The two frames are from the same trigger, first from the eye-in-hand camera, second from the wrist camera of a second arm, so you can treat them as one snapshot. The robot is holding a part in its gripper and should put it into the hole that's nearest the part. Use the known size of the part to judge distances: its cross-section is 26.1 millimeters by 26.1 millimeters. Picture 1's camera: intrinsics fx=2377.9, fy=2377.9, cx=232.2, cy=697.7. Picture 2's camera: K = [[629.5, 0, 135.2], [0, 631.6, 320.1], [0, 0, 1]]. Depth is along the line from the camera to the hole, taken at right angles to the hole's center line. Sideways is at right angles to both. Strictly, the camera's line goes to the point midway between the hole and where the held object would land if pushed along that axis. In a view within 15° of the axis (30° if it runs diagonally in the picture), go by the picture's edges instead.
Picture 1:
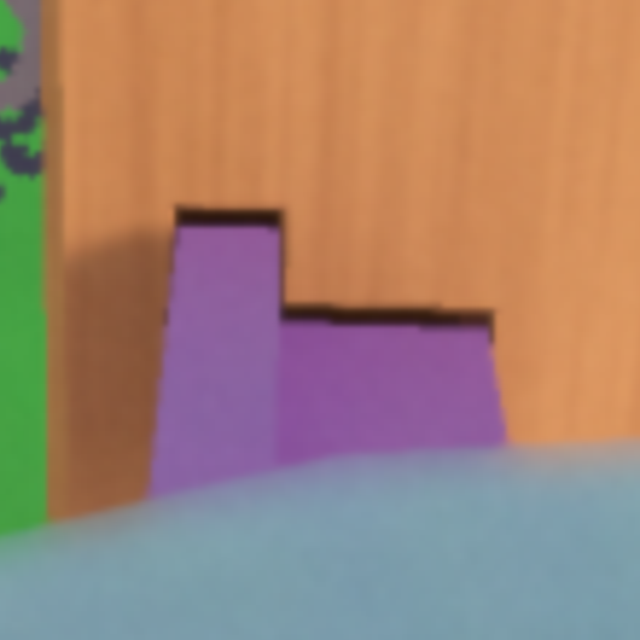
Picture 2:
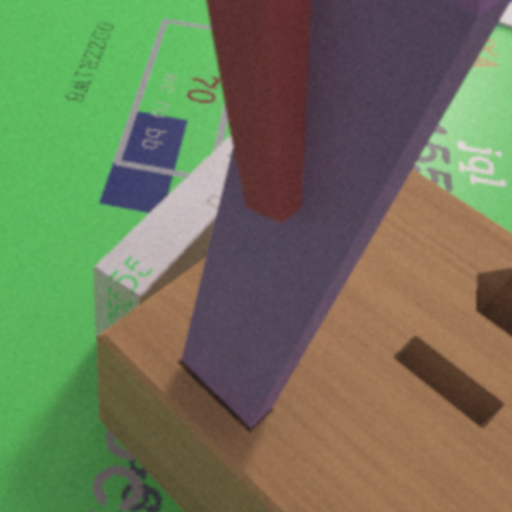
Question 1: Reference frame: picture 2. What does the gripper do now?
It's lined up and straight, so push it straight in.
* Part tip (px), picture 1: (329, 371)
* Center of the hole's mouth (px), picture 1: (328, 366)
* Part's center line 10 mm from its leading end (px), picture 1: (331, 421)
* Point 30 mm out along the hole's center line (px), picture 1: (338, 518)
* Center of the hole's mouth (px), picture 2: (246, 367)
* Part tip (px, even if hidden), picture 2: (247, 366)
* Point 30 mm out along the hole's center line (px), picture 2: (269, 305)
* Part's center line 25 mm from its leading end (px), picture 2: (268, 319)
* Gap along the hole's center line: 0.6 mm
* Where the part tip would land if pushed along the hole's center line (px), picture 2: (246, 367)
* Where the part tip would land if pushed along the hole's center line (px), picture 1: (329, 368)
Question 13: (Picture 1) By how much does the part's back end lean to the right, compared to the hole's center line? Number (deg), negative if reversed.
-1
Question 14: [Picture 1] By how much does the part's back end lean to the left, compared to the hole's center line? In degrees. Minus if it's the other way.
1
